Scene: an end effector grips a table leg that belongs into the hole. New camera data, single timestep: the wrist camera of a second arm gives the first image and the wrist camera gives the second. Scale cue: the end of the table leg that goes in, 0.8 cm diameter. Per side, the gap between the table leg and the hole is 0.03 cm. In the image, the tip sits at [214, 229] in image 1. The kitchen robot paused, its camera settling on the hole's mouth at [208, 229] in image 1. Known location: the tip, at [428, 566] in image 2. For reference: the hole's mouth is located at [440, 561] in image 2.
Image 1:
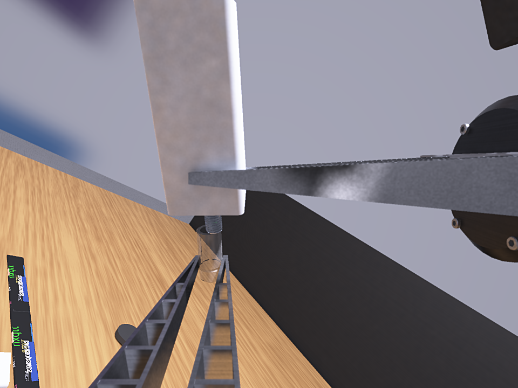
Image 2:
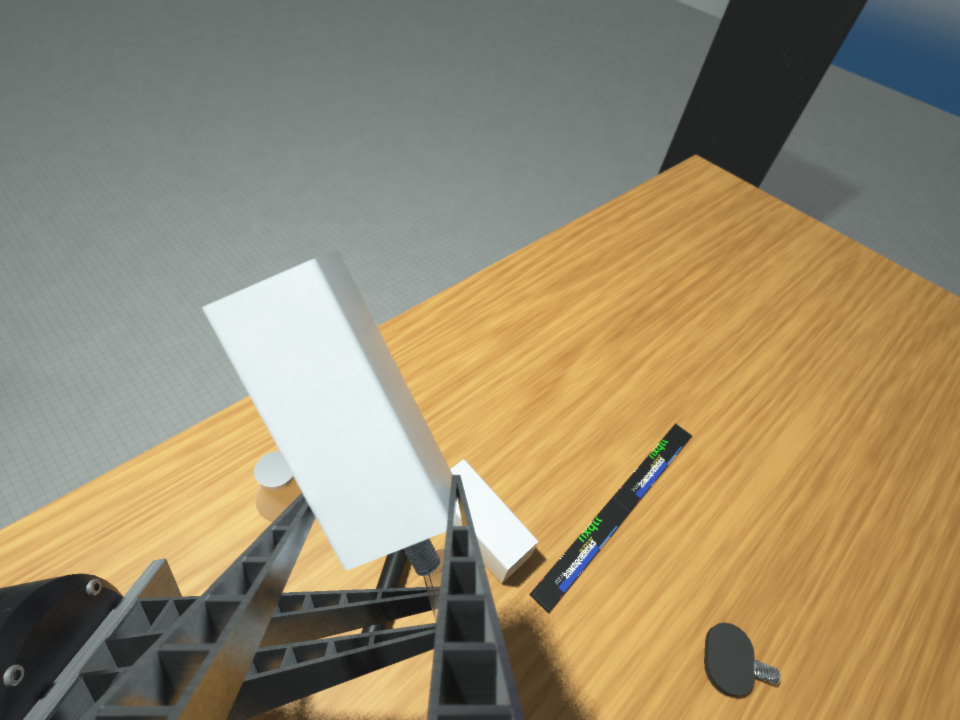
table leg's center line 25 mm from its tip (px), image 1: [209, 183]
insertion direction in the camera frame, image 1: [0.00, 0.95, 0.31]
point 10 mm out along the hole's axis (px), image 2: [432, 532]
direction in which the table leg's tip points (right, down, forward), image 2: [0.38, 0.88, 0.28]
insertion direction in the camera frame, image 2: [0.19, 0.94, 0.29]
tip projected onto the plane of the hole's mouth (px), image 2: [429, 570]
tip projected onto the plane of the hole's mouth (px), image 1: [214, 231]
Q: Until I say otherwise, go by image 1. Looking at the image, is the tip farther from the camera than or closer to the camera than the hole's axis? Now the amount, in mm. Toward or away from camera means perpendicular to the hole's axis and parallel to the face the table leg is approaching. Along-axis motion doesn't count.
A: 3.6 mm closer
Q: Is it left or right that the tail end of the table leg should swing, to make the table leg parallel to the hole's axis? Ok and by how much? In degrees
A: 2.6 deg right
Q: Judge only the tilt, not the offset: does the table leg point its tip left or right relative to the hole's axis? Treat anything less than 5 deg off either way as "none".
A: none
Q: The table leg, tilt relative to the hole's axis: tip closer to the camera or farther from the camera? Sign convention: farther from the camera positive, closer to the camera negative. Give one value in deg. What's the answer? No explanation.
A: 11.0
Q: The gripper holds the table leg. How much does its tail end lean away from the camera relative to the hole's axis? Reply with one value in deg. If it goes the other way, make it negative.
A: -11.0
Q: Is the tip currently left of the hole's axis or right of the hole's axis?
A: right
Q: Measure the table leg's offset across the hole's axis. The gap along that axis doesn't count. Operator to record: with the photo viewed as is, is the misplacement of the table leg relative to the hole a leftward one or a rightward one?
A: Rightward
